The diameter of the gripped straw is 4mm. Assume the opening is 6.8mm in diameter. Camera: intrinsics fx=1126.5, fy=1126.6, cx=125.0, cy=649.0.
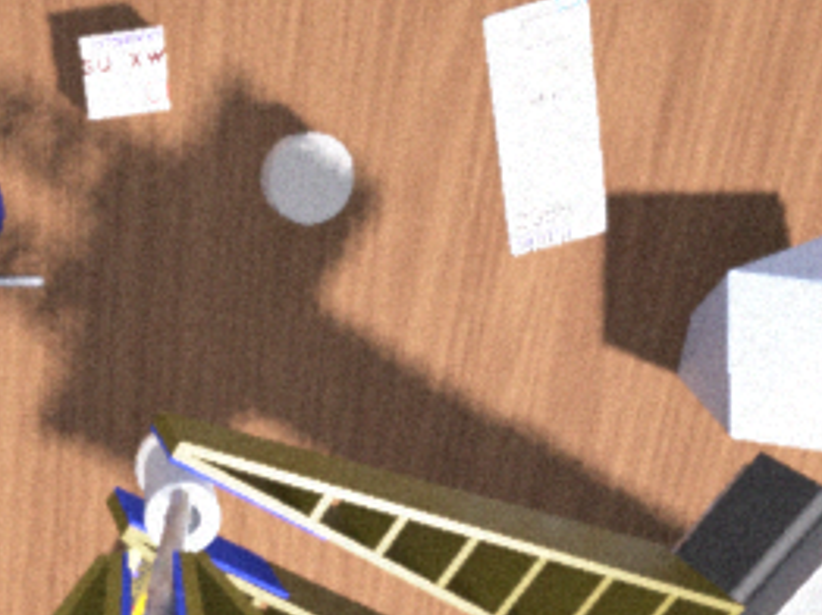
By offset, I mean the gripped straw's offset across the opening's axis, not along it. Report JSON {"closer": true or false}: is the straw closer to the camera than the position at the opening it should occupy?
{"closer": true}
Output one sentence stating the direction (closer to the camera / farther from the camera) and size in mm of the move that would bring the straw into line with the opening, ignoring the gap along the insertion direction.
Move it 4 mm farther from the camera.
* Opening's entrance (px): (182, 519)
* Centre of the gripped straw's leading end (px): (180, 499)
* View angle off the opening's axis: 18 deg
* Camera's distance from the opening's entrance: 19.3 cm
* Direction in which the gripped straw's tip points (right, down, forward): [0.09, -0.37, 0.92]
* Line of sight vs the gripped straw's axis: 15 deg
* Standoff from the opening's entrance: 2 mm
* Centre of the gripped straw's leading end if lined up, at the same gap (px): (182, 522)
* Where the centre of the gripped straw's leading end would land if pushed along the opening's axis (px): (180, 496)
